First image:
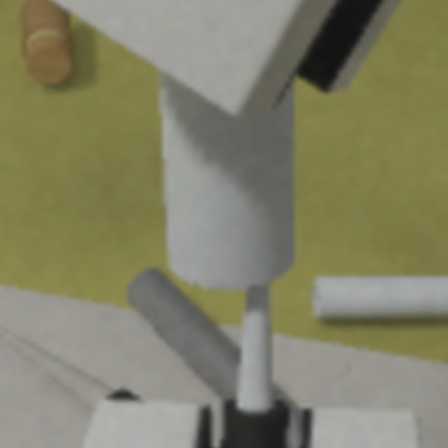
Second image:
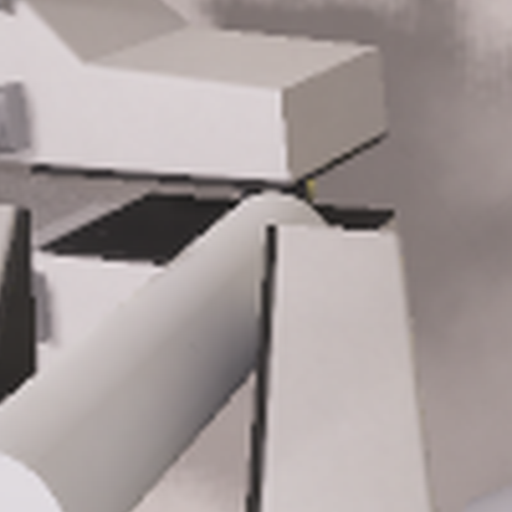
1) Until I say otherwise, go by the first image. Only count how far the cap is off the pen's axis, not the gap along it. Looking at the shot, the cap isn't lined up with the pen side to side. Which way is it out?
Left
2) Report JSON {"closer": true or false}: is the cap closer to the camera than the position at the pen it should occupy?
{"closer": false}
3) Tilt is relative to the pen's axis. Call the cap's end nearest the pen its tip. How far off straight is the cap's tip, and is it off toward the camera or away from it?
17.1°, away from the camera
